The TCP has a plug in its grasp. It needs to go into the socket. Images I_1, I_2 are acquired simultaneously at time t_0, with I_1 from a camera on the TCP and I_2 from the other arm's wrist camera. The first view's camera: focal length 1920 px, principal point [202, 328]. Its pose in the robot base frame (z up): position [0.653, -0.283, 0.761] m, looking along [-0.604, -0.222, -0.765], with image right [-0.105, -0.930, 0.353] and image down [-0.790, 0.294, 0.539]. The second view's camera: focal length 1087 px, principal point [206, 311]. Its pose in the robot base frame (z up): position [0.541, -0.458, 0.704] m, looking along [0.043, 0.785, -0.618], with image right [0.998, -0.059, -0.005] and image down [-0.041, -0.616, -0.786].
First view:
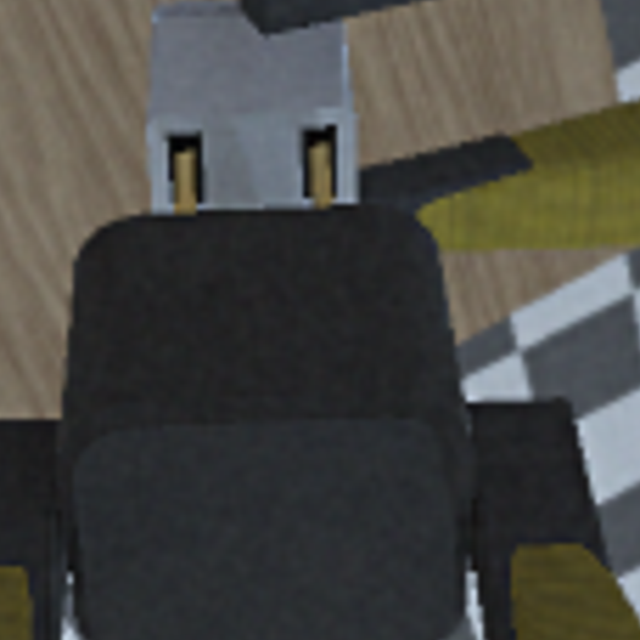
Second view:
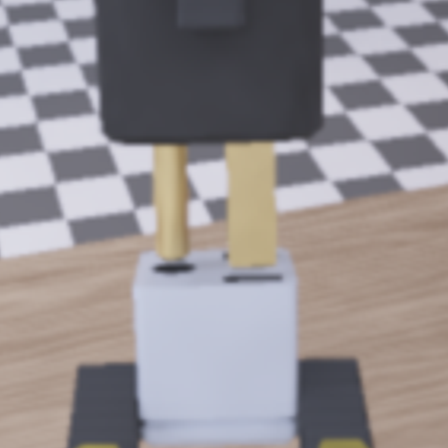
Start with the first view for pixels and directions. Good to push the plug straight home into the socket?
Yes. It's lined up and straight, so slide it straight in.
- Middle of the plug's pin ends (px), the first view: [254, 220]
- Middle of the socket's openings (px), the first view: [254, 210]
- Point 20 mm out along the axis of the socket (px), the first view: [259, 337]
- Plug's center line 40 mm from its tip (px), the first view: [266, 504]
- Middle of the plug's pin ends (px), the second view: [214, 256]
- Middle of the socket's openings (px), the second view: [215, 267]
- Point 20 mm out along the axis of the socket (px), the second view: [211, 126]
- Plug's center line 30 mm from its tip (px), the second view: [209, 39]
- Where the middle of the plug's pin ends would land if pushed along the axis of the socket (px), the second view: [215, 267]
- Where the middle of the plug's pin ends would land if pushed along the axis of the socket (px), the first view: [254, 210]
